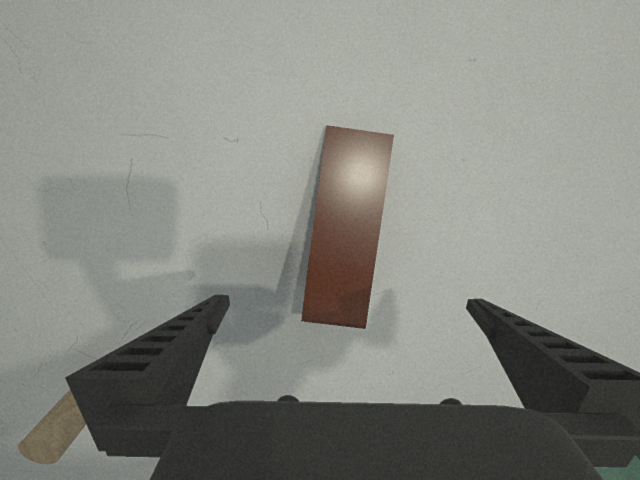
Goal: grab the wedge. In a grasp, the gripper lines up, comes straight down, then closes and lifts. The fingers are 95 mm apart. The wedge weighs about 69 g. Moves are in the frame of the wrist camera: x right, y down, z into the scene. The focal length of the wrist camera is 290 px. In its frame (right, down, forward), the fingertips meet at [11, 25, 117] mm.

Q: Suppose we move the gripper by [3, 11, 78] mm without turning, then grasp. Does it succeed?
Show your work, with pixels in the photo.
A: Open fingertips: [270, 291] and [411, 293]
Their height above the table: 3 mm
Way in: clear.
The fingers overlap it by 35 mm from their tips.
Width at the pads: 34 mm
Once gripped, the pads press on it head-on.
Weight: about 69 g
Center of mass: [341, 248], 37 mm horizontally from the middle of where it's gripped
The pads can hold that.
Answer: Yes.

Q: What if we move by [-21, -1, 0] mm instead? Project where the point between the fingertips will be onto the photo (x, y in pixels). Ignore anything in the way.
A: [294, 298]

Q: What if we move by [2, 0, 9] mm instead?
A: [350, 296]

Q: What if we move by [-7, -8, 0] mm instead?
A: [329, 280]

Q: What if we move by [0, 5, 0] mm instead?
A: [347, 313]
